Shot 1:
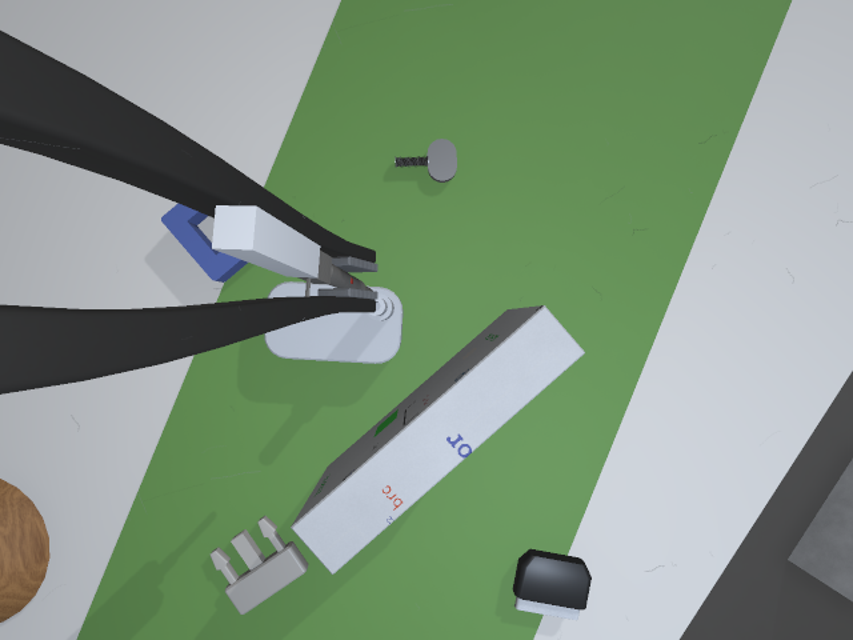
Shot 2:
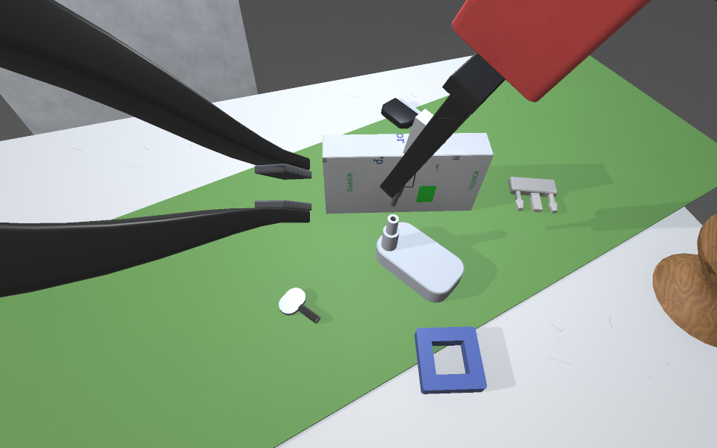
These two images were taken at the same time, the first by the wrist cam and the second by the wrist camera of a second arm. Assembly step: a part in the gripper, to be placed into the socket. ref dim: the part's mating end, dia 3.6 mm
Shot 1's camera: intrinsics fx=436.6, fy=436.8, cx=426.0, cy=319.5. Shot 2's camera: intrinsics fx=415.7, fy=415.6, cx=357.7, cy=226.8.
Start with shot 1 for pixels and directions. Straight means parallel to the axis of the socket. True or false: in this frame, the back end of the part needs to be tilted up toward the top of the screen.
False

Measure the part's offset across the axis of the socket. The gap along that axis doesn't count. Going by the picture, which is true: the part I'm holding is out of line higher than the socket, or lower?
higher

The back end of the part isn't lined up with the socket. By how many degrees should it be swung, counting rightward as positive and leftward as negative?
+9°

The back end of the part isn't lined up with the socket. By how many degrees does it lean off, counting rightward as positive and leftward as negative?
-9°

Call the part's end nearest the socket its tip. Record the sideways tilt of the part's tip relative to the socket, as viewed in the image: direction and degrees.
Right, 9°
